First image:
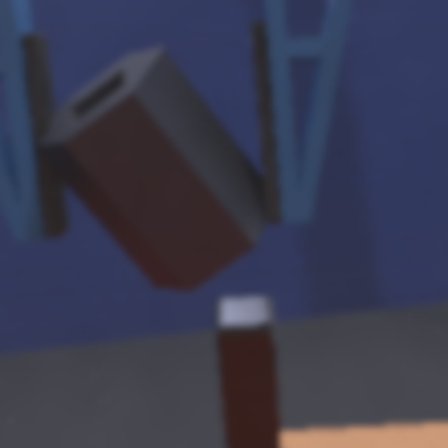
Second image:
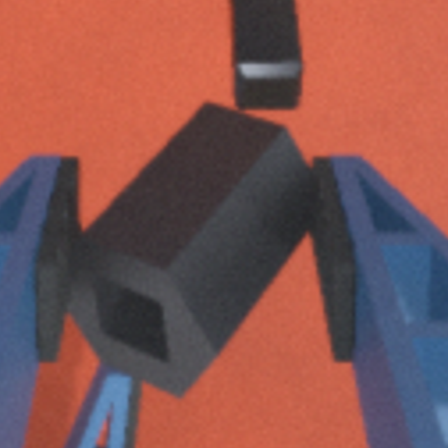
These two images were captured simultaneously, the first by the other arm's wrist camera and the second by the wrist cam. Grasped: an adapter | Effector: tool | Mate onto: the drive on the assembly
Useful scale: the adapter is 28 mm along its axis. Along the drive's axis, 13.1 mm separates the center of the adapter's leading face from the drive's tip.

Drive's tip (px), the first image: x=244, y=310
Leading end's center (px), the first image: x=218, y=245
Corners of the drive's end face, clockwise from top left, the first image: x=218, y=298, x=267, y=295, x=270, y=323, x=219, y=326
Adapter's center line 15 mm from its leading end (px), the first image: x=156, y=169
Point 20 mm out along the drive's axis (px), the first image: x=236, y=201
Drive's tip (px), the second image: x=269, y=93
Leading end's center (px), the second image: x=251, y=173
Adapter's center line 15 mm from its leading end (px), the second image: x=191, y=245
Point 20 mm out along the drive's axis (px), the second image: x=279, y=211
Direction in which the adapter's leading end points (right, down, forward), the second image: [0.53, -0.44, 0.73]
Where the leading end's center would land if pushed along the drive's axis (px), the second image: x=246, y=98
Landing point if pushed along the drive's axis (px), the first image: x=224, y=315

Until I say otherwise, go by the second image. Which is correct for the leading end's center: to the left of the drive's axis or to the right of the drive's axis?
Left

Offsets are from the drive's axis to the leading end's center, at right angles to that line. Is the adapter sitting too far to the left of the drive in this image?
Yes

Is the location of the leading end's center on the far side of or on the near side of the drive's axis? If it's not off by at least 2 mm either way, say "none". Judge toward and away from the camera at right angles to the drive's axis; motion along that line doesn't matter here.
none

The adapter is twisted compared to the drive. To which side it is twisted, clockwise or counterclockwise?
Counterclockwise

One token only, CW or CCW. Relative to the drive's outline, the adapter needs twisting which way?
CW

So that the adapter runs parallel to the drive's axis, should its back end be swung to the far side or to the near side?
Far side

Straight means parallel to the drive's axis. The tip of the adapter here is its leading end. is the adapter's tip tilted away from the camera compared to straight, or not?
yes

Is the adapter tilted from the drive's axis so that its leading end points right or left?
Right
